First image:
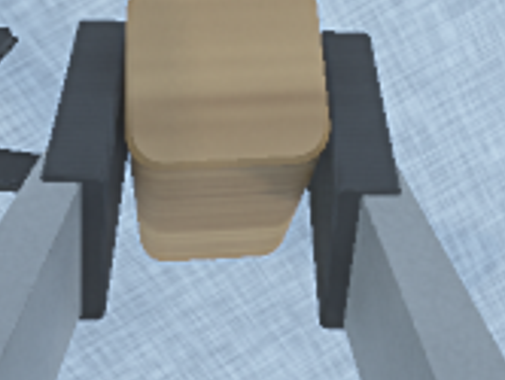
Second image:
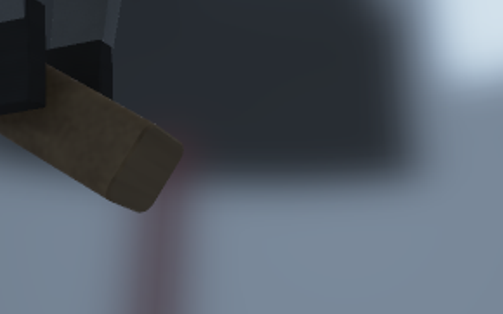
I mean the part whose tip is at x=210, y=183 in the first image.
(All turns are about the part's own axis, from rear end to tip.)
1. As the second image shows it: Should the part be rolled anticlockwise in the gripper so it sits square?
Yes
